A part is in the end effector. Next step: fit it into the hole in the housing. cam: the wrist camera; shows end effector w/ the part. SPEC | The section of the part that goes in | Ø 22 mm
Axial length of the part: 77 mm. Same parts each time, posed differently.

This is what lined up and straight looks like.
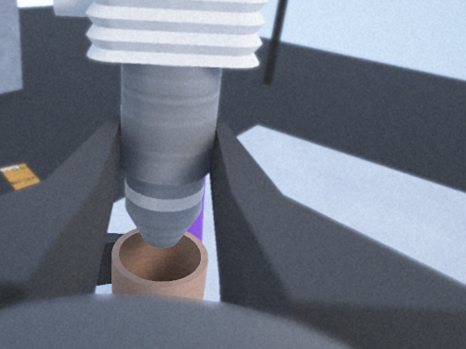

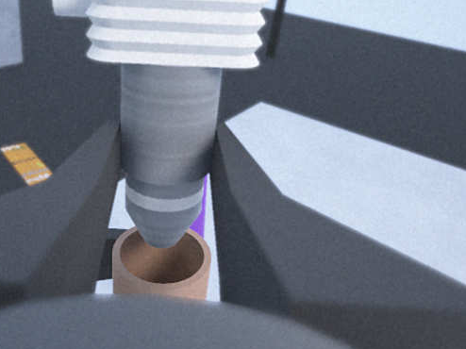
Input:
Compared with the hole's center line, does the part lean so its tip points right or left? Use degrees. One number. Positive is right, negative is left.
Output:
0
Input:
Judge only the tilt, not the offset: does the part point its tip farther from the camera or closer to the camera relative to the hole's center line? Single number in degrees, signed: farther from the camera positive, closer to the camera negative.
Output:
-3
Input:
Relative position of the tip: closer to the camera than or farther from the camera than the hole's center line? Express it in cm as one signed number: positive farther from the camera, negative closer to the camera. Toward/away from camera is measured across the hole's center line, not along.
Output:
0.3
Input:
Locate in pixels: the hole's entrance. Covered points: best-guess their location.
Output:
[162, 252]
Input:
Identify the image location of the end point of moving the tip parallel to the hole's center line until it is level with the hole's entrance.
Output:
[160, 245]

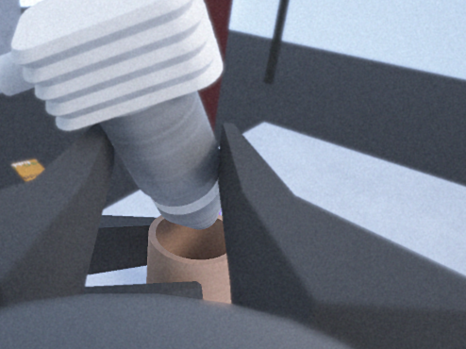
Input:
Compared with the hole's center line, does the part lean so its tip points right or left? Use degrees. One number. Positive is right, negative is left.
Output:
20
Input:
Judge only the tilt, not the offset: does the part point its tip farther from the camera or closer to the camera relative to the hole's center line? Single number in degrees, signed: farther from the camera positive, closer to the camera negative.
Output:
22
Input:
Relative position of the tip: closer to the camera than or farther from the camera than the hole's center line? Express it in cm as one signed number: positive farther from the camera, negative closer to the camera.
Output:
0.3
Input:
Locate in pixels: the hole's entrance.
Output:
[195, 234]
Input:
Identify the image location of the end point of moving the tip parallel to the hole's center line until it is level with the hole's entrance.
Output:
[200, 229]

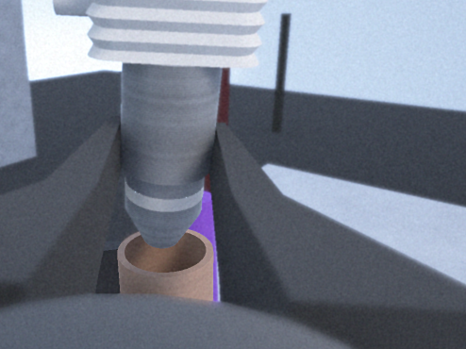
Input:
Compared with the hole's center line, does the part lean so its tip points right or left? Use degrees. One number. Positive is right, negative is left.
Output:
-5
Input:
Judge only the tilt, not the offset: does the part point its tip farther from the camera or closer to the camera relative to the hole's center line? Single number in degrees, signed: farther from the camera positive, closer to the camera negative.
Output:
8
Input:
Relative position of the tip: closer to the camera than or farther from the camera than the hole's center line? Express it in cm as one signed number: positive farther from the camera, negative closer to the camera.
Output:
-0.2
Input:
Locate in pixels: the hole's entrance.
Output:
[165, 249]
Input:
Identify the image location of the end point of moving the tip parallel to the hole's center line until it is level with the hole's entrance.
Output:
[161, 252]

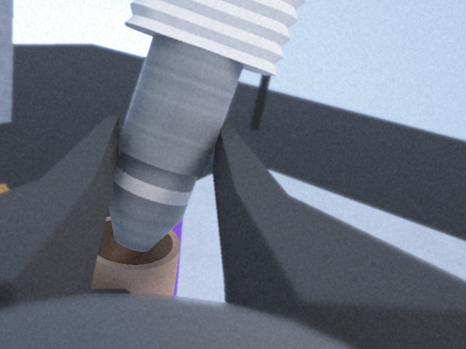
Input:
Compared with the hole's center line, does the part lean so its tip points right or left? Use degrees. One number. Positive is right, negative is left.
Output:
-13
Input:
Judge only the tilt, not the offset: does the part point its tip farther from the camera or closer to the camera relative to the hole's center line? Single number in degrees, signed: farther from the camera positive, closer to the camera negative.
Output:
-10
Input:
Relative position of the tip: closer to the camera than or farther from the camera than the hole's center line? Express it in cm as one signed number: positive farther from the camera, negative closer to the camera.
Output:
-0.5
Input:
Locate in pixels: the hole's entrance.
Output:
[130, 239]
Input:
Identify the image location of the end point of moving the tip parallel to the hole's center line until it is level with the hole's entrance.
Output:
[131, 249]

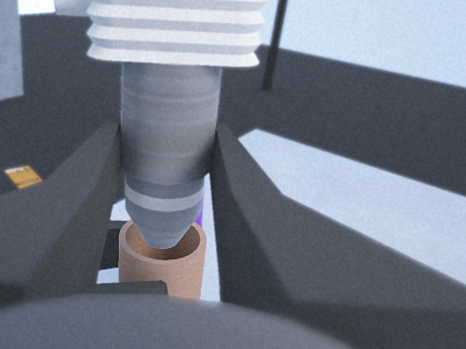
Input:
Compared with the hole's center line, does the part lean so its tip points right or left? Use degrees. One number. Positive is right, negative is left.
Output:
0
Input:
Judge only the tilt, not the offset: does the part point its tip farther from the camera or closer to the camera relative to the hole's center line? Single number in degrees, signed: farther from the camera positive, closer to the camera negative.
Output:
0
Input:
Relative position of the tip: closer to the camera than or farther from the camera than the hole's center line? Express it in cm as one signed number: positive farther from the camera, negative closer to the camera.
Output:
-1.4
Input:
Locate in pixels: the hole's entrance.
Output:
[162, 236]
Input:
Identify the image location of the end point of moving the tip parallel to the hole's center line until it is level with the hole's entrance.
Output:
[159, 263]

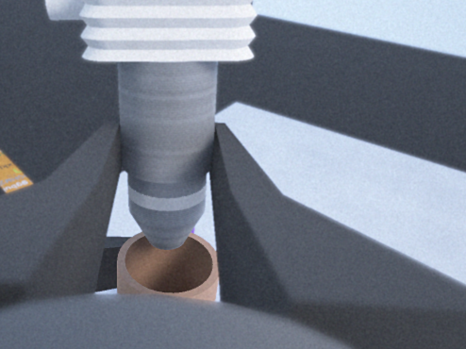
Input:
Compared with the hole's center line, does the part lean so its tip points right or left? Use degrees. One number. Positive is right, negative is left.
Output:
3
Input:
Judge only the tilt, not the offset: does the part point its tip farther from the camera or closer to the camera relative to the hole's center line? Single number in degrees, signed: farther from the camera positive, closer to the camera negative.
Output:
-5
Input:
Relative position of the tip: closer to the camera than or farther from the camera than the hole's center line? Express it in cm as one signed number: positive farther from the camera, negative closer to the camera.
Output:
0.7
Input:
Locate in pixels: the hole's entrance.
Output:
[169, 260]
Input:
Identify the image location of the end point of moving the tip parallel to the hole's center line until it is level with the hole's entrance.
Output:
[166, 243]

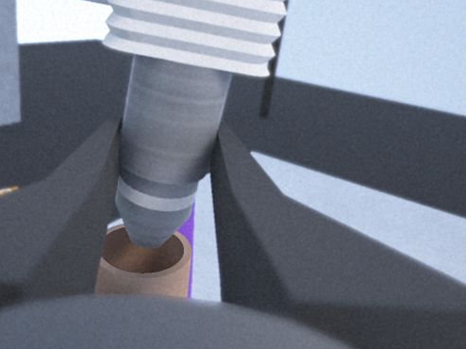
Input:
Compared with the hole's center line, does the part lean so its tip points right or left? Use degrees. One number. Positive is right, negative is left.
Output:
-8
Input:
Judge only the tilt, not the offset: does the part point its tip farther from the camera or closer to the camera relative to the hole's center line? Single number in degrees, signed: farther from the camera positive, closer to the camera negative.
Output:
3
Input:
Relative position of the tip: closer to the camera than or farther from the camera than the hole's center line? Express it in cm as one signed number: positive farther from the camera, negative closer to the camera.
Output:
0.1
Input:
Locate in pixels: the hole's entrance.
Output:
[141, 247]
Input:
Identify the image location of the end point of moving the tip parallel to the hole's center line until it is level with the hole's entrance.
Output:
[146, 244]
